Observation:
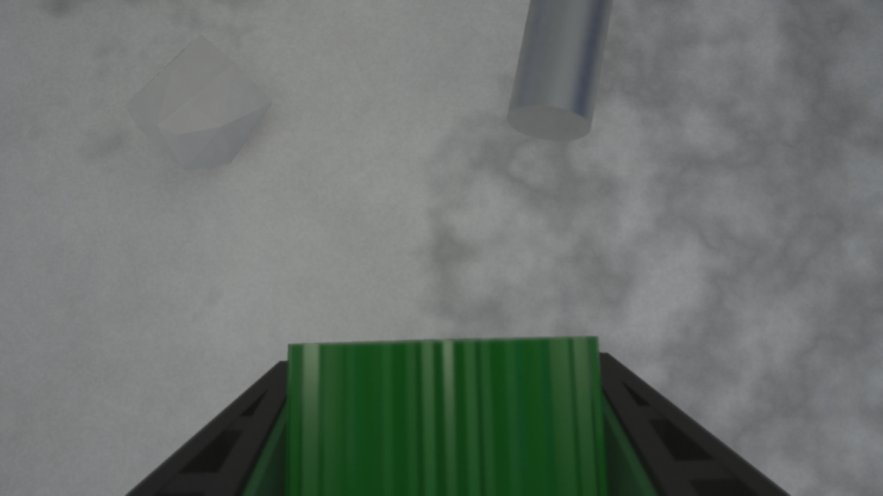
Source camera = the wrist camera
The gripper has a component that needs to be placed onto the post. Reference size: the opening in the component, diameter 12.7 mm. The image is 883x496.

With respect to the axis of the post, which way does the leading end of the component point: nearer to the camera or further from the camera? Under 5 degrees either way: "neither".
neither

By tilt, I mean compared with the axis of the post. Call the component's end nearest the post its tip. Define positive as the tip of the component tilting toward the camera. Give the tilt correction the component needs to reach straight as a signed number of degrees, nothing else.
-1.5

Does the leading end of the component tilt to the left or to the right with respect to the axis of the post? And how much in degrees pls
13.3 degrees left

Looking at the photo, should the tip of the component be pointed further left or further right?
It should be pointed further right.
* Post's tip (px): (548, 124)
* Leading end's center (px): (443, 339)
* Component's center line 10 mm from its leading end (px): (445, 414)
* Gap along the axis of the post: 34 mm
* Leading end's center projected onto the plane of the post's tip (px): (489, 113)
